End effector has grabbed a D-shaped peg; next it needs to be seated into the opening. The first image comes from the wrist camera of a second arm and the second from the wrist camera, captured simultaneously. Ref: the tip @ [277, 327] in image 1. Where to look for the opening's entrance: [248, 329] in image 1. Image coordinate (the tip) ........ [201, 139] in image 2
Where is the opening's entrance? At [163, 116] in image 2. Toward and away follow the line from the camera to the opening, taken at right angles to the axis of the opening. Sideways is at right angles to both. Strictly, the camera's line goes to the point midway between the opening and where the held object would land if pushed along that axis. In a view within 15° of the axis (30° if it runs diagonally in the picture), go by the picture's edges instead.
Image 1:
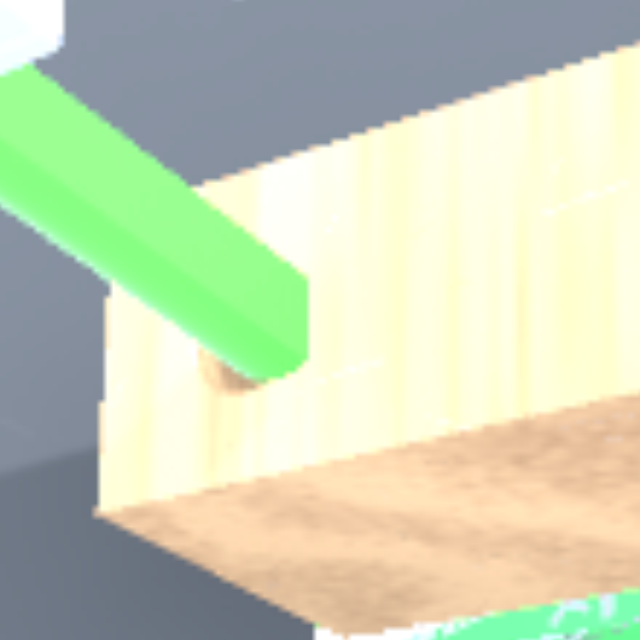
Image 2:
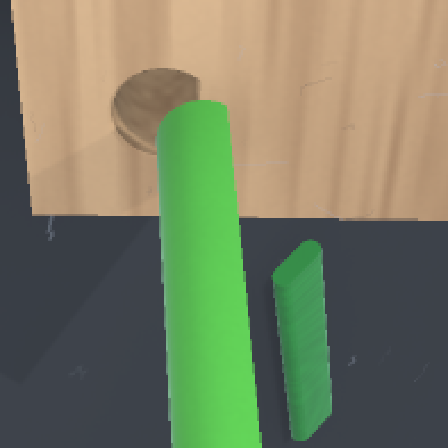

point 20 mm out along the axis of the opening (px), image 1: [70, 223]
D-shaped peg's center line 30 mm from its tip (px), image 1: [19, 138]
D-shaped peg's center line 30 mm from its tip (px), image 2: [221, 381]
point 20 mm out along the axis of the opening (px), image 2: [159, 273]
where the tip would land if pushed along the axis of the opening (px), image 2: [201, 128]
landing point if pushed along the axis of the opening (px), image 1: [290, 334]
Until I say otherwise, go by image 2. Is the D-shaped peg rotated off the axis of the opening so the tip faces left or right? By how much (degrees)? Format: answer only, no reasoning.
left, 3 deg
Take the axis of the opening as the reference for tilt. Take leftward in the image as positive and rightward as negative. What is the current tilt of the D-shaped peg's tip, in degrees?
3°
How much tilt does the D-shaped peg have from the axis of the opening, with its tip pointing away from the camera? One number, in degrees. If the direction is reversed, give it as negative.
2
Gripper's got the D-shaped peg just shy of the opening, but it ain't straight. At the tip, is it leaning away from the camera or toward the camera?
Away
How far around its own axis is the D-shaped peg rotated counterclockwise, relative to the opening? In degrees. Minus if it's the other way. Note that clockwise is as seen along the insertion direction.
3
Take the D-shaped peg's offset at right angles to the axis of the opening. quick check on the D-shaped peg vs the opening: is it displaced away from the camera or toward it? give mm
away from the camera, 1.3 mm
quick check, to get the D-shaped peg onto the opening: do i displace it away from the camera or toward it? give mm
toward the camera, 1.3 mm
